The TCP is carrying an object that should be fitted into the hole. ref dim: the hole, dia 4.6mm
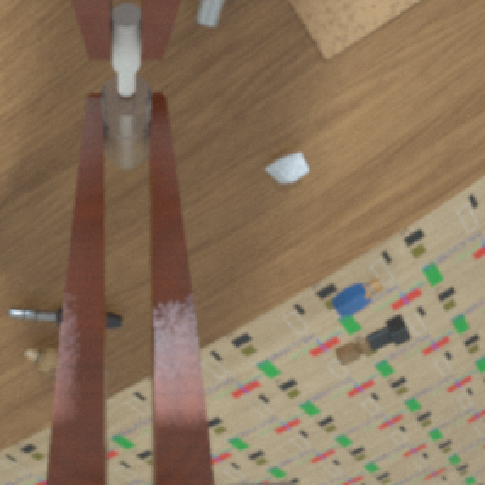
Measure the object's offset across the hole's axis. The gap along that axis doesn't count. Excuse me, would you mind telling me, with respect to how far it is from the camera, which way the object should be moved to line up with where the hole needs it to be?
Farther from the camera

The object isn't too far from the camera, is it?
No, it isn't.

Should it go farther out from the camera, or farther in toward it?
Farther out from the camera, 5.3 mm.
